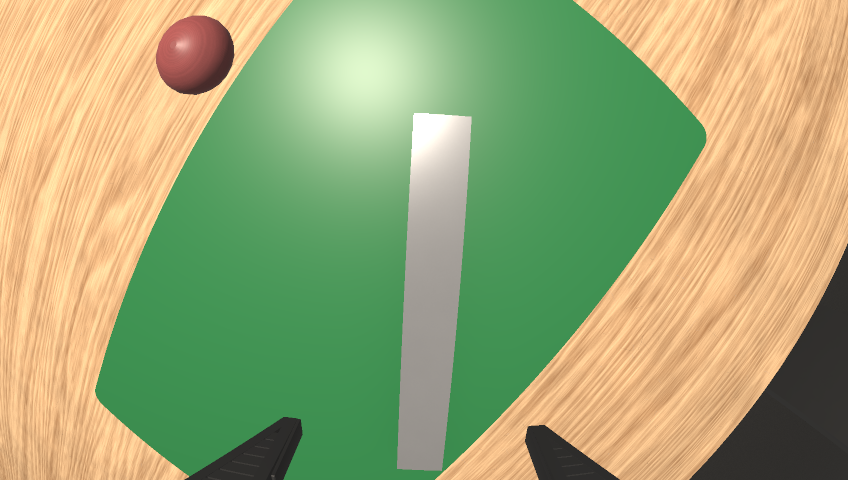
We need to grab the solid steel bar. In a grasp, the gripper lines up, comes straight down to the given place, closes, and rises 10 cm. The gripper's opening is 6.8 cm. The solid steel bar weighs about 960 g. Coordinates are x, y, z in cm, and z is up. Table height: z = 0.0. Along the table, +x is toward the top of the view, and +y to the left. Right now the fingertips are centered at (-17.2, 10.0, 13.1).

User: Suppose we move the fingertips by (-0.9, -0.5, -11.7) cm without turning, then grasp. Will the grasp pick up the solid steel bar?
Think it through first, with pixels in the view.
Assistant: Open fingertips: (367, 319) and (485, 323)
Their height above the table: 1.4 cm
Way in: clear.
The fingers overlap it by 0.4 cm from their tips.
Width at the pads: 3.0 cm
Once gripped, the pads press on it head-on.
Weight: about 960 g
Center of mass: (429, 314), 0.3 cm horizontally from the middle of where it's gripped
The pads can hold that.
Answer: Yes

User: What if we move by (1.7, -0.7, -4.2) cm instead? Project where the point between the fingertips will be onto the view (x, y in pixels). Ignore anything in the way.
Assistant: (434, 329)

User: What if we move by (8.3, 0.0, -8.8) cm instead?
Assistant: (416, 156)

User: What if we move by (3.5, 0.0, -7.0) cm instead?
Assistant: (416, 266)

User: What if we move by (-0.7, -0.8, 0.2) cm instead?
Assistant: (440, 455)

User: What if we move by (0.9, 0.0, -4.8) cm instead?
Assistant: (415, 342)

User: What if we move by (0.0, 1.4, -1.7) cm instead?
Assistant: (373, 403)

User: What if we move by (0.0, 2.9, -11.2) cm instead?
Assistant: (365, 309)
